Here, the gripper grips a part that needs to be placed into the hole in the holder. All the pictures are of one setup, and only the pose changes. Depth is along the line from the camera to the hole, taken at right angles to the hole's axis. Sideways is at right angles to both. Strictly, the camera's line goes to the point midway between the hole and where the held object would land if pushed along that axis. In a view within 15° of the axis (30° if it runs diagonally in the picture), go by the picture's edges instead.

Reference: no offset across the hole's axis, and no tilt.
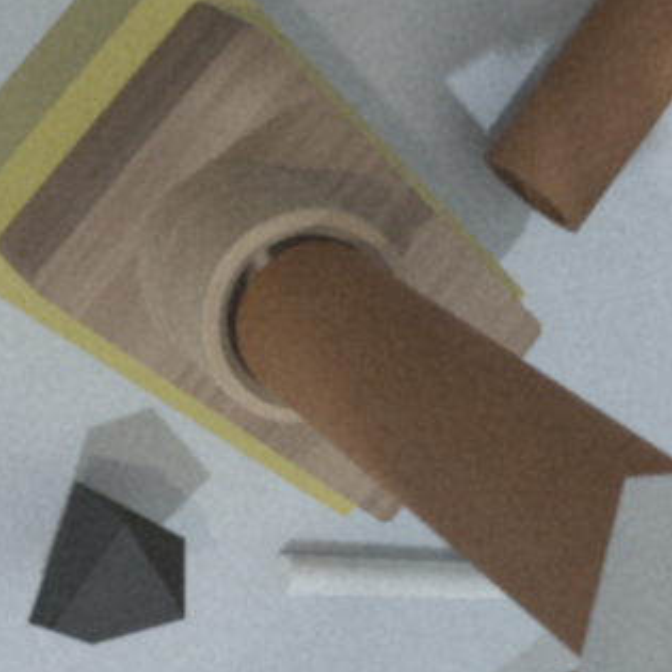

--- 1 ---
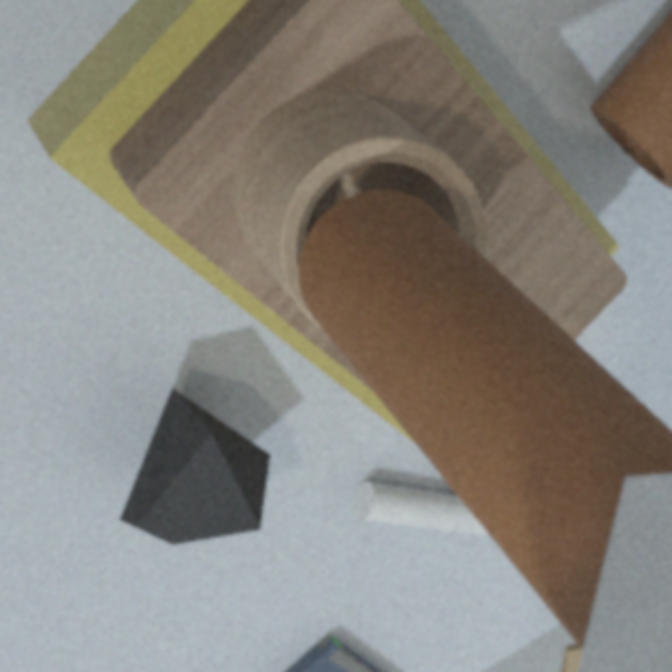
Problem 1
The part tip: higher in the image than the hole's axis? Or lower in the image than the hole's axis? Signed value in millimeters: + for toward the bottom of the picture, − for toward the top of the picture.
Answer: 0
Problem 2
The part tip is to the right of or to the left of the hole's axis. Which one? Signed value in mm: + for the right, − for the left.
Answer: -4
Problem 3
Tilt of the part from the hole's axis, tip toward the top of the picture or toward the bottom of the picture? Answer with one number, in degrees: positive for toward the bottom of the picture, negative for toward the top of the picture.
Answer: -2
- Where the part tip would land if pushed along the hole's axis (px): (366, 256)
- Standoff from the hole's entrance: 6 mm

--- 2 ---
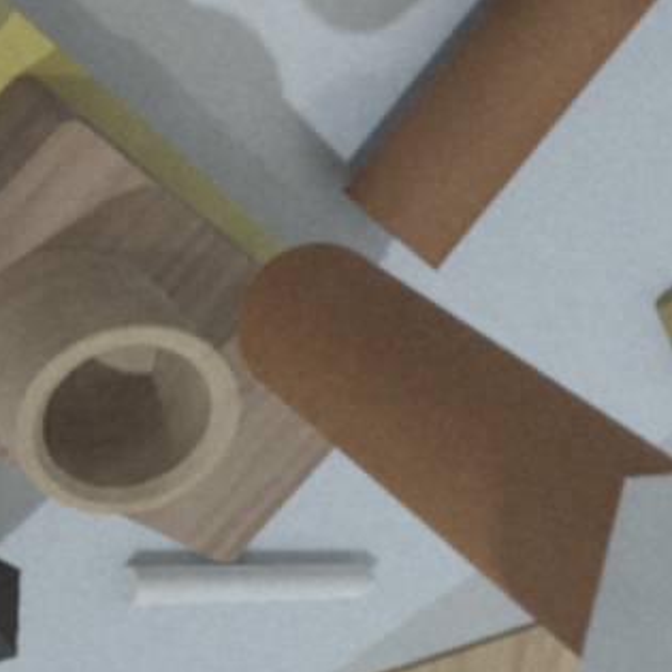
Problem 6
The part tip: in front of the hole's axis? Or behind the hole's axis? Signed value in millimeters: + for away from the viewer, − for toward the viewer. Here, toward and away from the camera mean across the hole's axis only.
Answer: -3
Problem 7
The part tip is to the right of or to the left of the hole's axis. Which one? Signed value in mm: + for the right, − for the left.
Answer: 31
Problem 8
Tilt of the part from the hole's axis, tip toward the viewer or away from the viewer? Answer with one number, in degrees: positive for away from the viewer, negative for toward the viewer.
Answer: 8
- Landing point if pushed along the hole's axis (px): (281, 289)
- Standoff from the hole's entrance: 11 mm

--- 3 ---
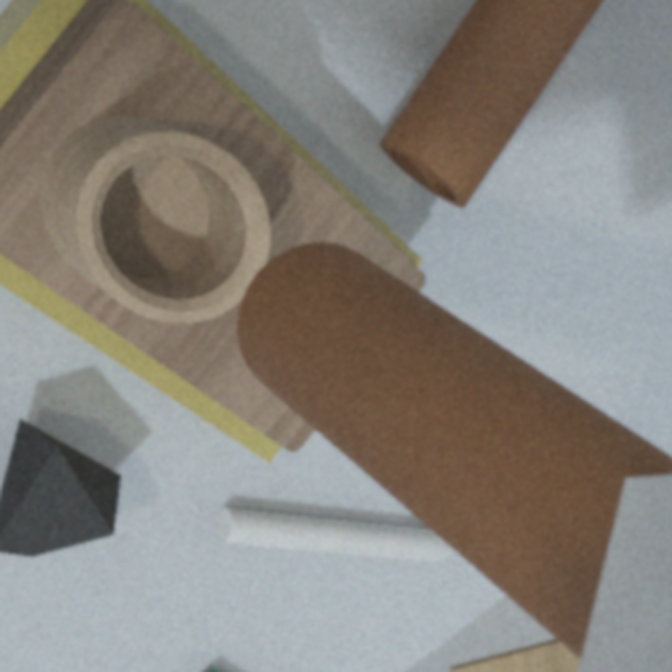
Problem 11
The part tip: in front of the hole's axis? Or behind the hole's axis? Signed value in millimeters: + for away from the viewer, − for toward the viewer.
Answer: 4
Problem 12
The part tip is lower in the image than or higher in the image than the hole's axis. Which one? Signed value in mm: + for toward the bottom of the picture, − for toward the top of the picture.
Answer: 3
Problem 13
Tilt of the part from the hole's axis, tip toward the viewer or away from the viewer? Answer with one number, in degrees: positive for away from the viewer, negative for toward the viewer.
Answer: -6
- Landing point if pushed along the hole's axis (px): (191, 253)
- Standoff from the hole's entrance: 57 mm

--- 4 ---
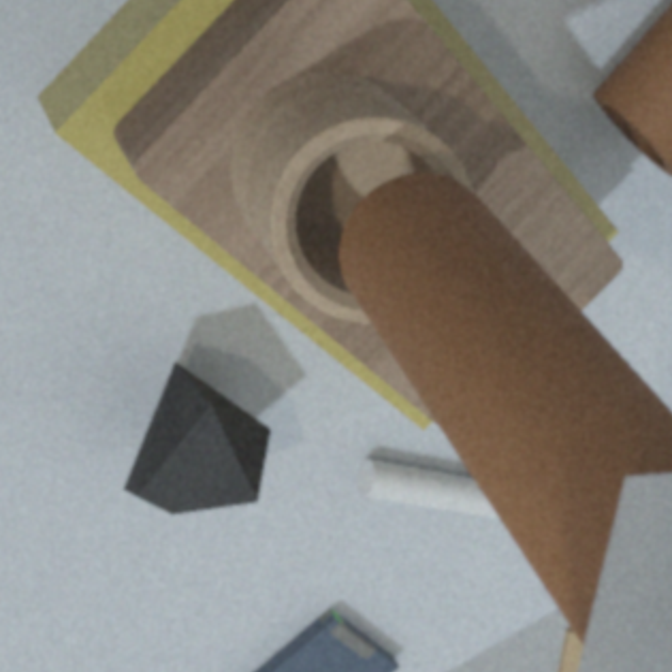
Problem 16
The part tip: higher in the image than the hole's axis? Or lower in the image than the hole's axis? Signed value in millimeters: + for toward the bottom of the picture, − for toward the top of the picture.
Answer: 0
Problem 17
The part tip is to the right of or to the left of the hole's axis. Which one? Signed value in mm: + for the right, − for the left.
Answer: 2
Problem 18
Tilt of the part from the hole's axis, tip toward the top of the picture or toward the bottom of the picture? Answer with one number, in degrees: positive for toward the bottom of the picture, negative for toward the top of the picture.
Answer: -3
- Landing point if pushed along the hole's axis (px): (392, 222)
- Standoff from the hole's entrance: 13 mm
